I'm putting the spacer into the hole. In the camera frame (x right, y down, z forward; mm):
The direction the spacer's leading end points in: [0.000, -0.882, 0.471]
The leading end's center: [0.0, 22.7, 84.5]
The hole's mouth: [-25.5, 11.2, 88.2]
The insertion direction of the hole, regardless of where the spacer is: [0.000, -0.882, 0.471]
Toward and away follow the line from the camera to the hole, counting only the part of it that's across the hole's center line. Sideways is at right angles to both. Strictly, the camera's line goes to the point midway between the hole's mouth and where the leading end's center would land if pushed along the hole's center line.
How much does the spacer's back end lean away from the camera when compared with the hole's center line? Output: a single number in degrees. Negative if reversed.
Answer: 0

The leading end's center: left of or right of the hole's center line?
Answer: Right

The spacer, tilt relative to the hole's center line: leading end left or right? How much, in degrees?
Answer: 0 degrees
